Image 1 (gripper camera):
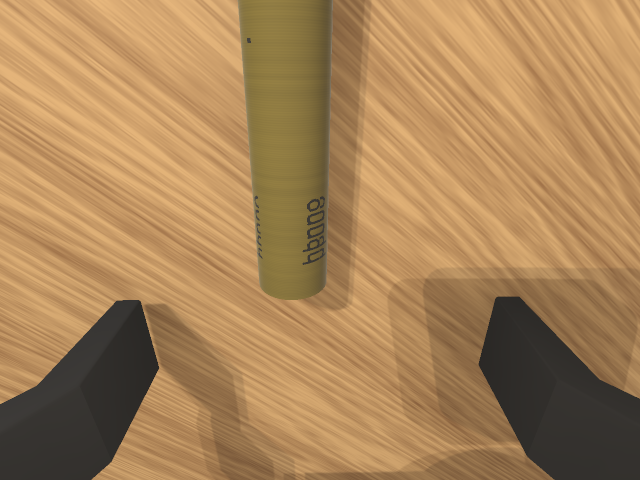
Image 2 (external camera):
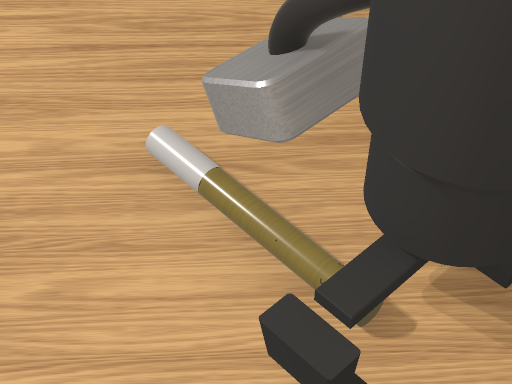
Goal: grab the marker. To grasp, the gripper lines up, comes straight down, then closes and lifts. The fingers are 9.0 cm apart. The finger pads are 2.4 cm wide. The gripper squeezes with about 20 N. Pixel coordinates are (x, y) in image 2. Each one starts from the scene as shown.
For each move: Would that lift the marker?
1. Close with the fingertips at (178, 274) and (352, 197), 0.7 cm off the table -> Yes
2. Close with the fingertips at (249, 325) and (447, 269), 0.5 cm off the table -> Yes
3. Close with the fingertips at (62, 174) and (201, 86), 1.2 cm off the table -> No
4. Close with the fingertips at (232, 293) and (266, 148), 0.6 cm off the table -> Yes
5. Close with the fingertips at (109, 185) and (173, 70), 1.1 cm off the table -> No
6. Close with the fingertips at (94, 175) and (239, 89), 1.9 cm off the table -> No
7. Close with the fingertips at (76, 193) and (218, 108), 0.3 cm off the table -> Yes
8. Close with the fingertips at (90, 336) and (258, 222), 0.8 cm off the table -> No
